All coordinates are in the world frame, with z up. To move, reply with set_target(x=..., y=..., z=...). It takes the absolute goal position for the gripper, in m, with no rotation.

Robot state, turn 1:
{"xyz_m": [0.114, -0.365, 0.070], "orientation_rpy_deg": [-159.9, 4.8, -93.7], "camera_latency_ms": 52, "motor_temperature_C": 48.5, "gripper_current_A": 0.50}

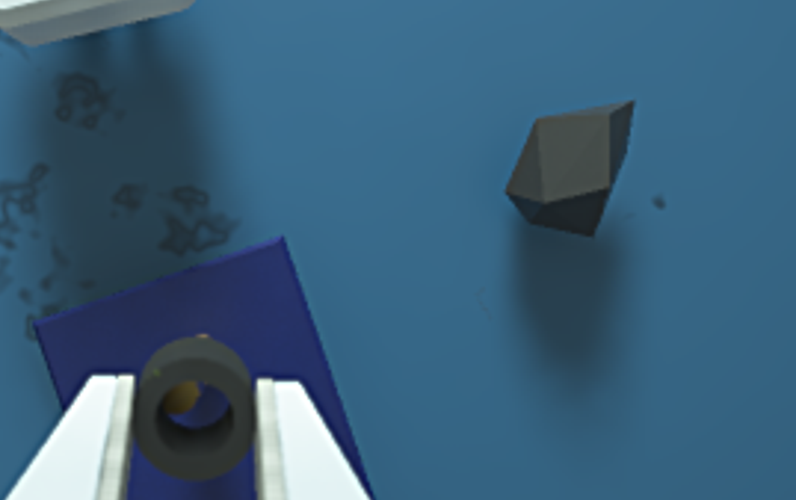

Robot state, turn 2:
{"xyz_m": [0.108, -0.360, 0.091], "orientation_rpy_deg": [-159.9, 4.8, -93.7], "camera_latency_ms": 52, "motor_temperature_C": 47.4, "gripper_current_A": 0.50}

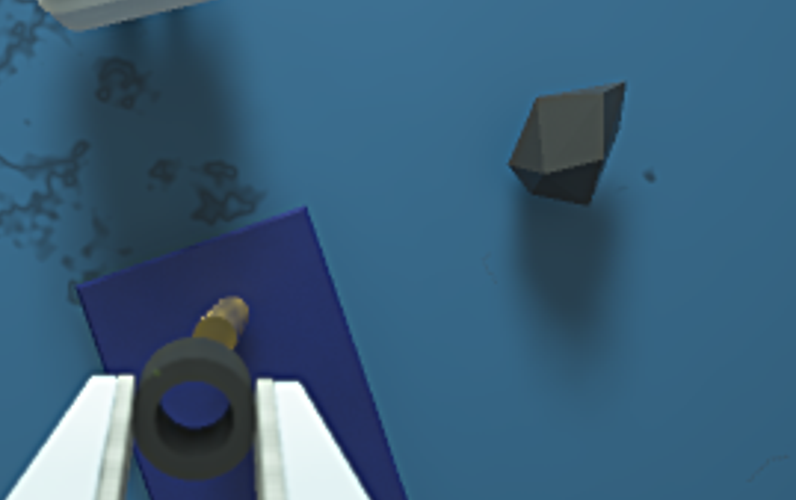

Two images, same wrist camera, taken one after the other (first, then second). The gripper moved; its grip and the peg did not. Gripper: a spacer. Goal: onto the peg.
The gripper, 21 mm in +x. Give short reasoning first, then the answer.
Now at [0.108, -0.360, 0.091]
Move by [0.021, 0.000, 0.000]
x: 0.108 + 0.021 = 0.129
y: -0.360 + 0.000 = -0.360
z: 0.091 + 0.000 = 0.091
So: set_target(x=0.129, y=-0.360, z=0.091)
